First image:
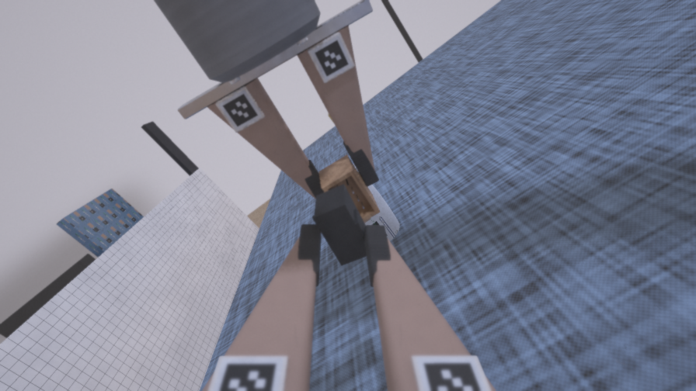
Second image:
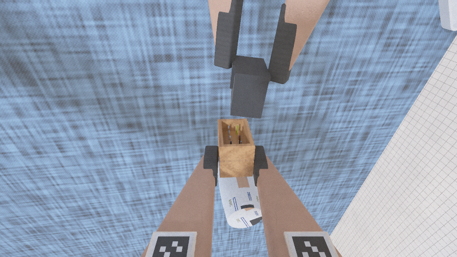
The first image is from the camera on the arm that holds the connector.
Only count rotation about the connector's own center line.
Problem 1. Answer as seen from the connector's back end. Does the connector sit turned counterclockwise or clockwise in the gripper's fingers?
Counterclockwise

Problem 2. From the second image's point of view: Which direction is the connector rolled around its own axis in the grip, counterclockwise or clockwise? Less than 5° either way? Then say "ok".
Counterclockwise

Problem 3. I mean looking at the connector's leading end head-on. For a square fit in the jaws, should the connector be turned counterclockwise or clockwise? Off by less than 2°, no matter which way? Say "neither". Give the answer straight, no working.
Counterclockwise

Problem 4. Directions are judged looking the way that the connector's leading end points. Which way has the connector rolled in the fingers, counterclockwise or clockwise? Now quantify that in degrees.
27° counterclockwise

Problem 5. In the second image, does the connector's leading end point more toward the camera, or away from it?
Away

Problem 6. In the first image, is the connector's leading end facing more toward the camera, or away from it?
Away
